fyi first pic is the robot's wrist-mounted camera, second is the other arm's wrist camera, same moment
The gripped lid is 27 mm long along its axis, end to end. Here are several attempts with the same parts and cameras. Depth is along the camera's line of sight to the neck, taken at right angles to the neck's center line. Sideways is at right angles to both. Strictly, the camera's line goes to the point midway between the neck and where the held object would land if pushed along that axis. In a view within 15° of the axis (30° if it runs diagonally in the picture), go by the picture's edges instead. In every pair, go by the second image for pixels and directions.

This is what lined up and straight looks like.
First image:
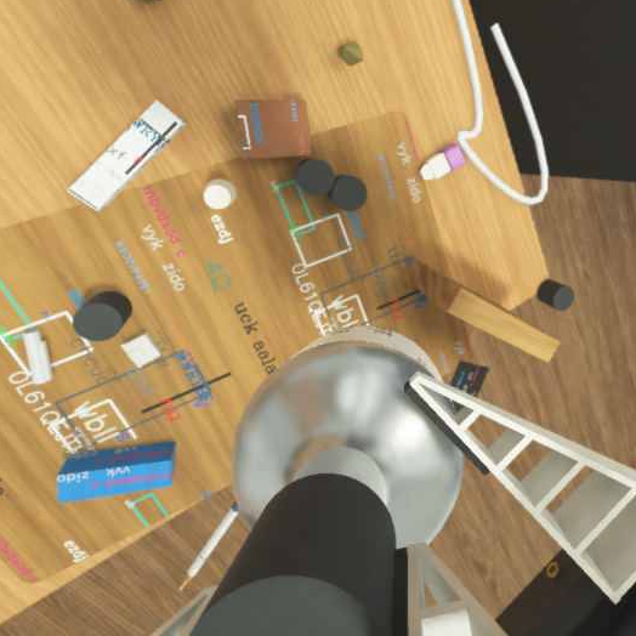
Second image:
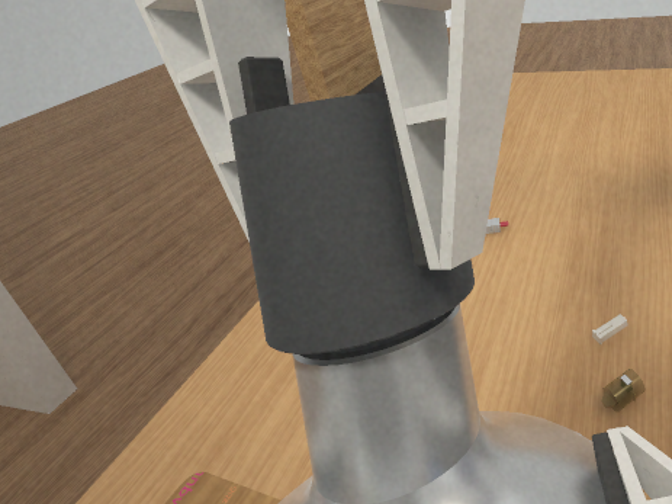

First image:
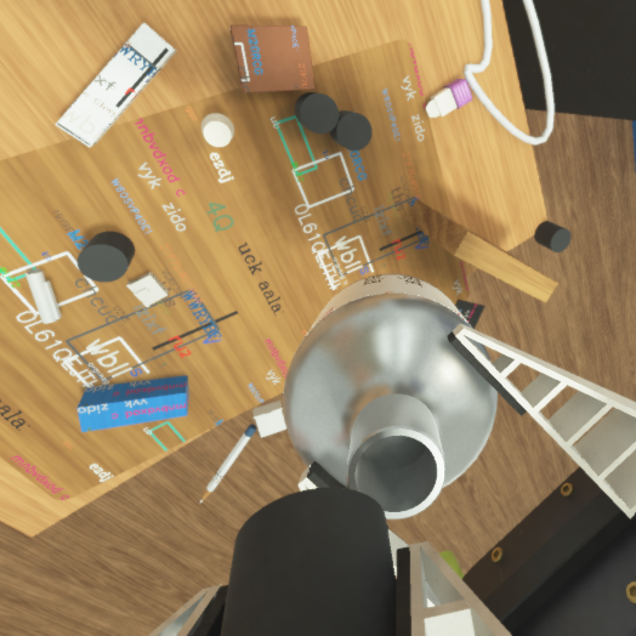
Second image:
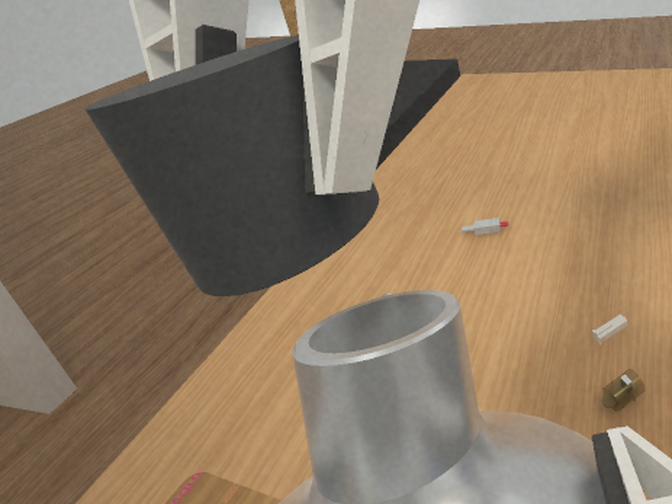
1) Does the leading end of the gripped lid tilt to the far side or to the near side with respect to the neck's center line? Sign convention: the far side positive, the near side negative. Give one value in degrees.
16.6
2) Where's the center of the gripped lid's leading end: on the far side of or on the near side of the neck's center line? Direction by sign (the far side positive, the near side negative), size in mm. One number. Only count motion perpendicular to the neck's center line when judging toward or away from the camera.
13
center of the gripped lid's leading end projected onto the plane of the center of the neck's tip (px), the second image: (308, 313)

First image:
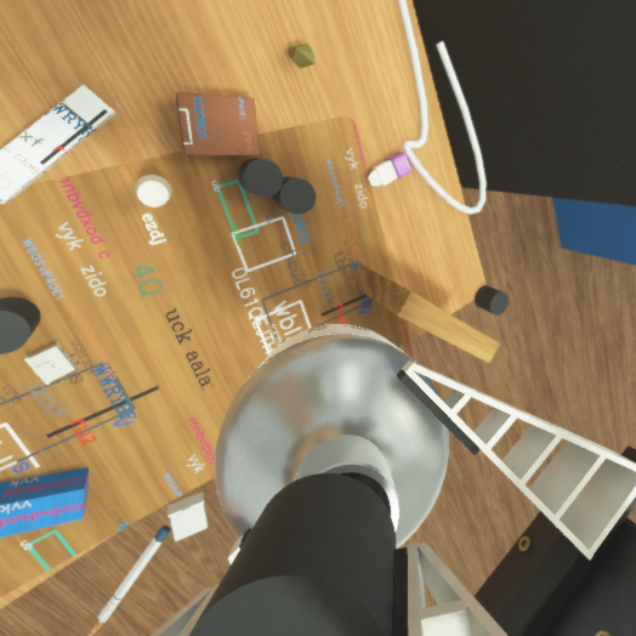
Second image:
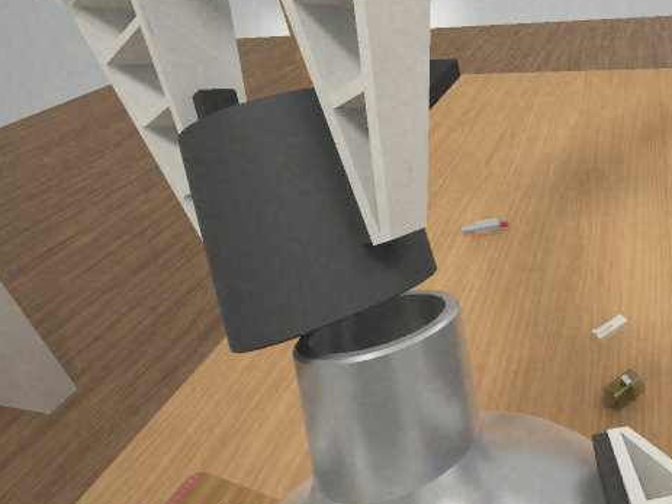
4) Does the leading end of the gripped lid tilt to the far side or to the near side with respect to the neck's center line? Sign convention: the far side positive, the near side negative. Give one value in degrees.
-8.8
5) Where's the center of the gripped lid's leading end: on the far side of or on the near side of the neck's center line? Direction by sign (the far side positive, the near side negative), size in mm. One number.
2
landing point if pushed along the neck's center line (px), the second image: (345, 324)

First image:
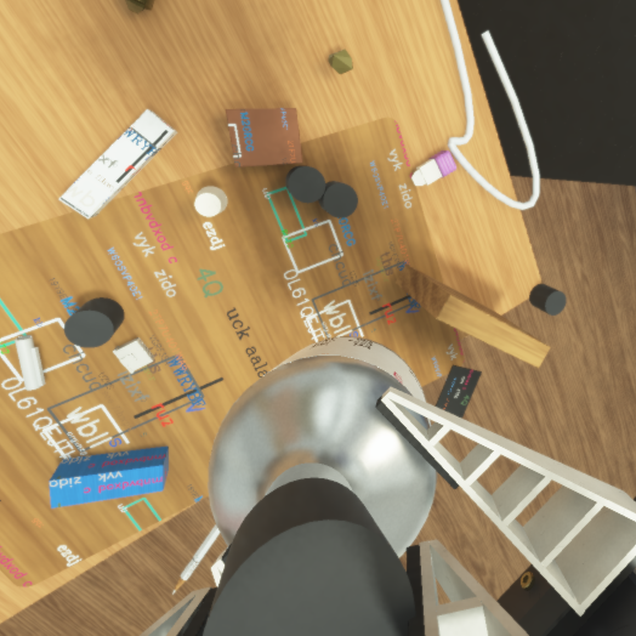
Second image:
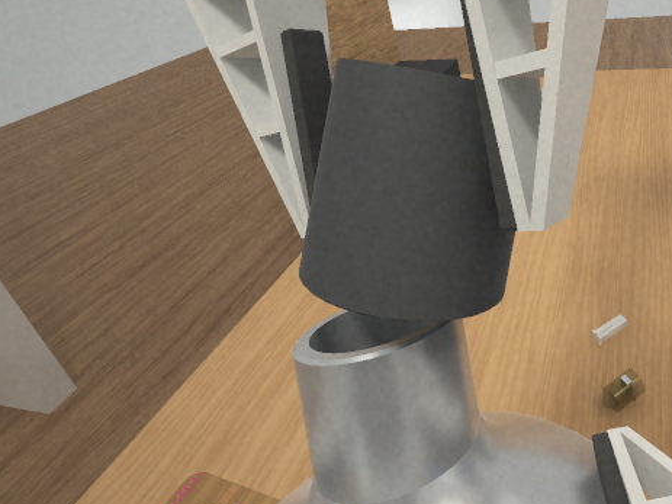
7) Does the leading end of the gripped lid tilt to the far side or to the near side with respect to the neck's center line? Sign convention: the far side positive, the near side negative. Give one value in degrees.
7.0
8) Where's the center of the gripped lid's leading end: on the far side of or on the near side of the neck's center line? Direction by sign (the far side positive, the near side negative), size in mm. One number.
-2
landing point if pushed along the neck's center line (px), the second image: (412, 314)

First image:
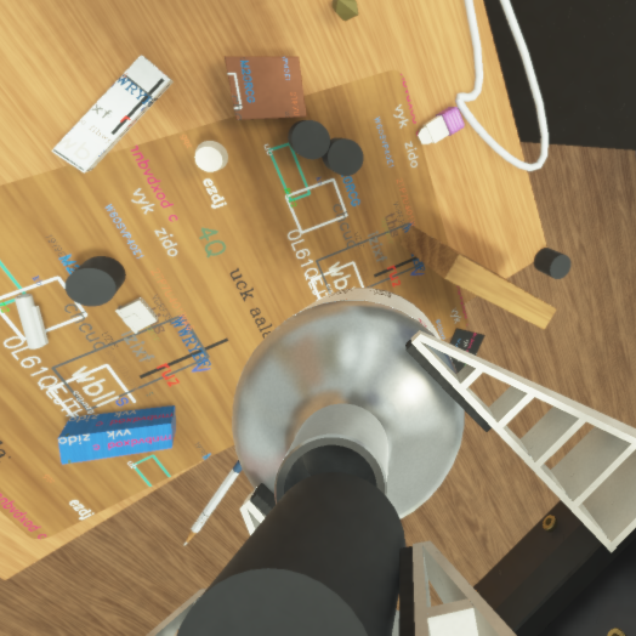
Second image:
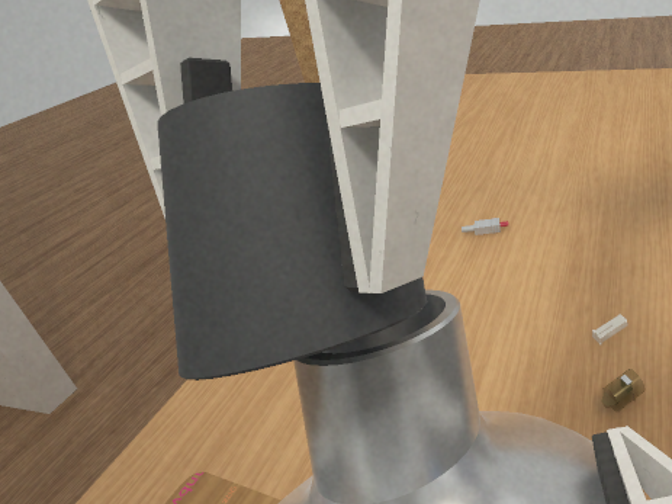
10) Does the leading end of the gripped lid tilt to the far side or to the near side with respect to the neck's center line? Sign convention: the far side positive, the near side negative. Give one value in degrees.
-9.5
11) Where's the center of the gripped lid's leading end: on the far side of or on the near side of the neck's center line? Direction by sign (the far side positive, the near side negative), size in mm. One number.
-5
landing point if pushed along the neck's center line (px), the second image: (318, 352)

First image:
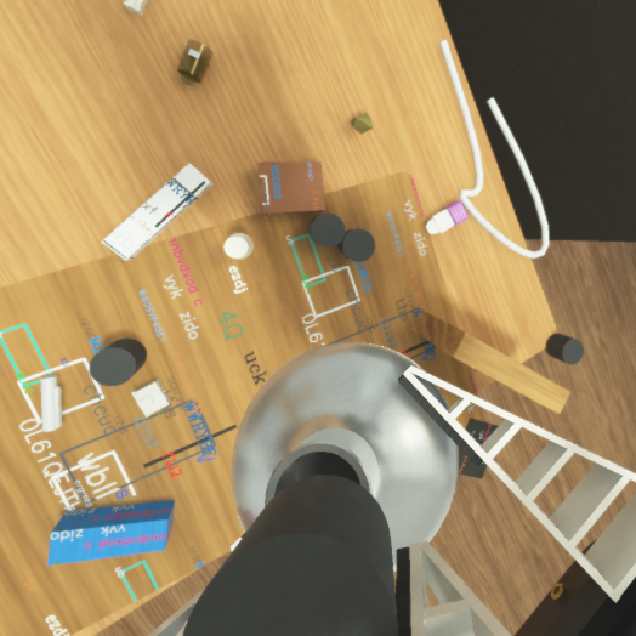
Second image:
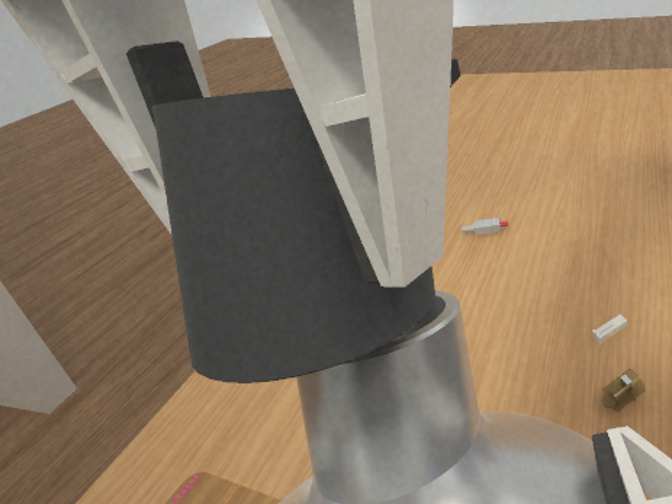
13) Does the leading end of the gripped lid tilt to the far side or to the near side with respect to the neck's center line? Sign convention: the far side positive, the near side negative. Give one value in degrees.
4.6
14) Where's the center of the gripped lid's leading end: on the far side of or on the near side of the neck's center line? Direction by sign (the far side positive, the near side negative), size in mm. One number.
-5
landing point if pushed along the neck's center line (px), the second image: (329, 349)
